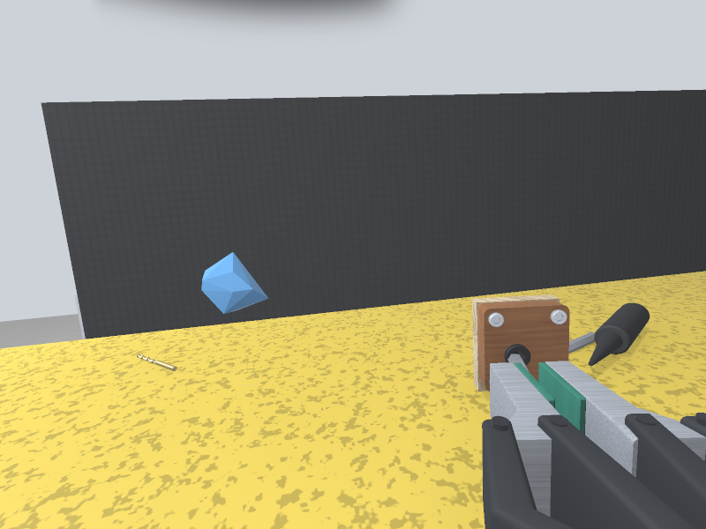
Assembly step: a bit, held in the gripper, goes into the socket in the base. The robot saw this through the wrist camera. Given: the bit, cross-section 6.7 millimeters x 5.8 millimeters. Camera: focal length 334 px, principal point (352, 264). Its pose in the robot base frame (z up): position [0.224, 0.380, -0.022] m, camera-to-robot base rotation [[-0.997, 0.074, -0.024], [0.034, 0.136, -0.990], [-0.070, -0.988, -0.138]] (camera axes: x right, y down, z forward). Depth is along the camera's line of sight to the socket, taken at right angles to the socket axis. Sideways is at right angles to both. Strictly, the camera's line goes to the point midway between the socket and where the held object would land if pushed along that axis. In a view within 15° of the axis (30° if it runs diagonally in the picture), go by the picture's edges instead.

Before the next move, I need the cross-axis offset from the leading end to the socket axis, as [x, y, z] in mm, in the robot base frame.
[-2.7, 0.3, -0.1]
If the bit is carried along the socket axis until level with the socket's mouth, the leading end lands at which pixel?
(512, 357)
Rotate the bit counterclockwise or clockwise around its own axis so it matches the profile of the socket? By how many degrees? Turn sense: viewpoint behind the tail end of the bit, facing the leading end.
0°
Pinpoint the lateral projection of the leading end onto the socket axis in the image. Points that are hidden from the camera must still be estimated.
(520, 359)
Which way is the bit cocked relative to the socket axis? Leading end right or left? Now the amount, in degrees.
Can't tell exactly from this view: somewhere between 10° left and 19° right. A closer look or another angle would help.
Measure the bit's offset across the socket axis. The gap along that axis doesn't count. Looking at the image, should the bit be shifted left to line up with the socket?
No
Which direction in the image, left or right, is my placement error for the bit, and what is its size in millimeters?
Left, 2 mm
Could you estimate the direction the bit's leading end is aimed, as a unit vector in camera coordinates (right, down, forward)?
[0.26, -0.14, 0.95]
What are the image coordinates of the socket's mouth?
(518, 357)
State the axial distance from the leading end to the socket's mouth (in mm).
3 mm
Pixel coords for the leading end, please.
(515, 359)
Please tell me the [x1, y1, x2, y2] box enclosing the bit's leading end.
[508, 354, 521, 364]
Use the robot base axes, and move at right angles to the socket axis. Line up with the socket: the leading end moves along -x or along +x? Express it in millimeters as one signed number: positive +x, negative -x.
-3
